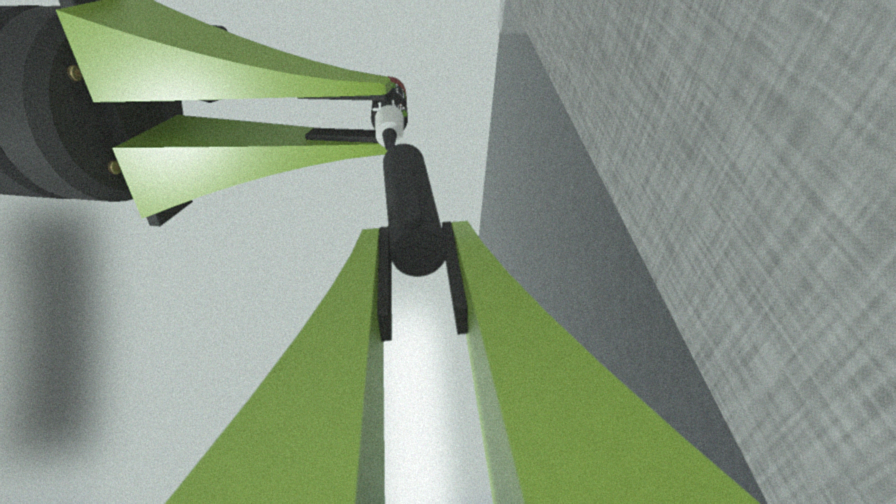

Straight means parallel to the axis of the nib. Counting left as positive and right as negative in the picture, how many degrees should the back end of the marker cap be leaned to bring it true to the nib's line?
3°
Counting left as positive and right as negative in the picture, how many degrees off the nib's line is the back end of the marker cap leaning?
-3°
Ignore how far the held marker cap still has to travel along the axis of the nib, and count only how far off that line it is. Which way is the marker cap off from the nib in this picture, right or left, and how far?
Right, 4 mm
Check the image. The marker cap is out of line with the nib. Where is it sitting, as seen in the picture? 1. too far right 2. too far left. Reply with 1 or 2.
1
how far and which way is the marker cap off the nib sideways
4 mm right
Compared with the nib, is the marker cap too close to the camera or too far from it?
Too far
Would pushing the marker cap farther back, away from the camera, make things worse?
Yes
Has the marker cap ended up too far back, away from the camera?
Yes
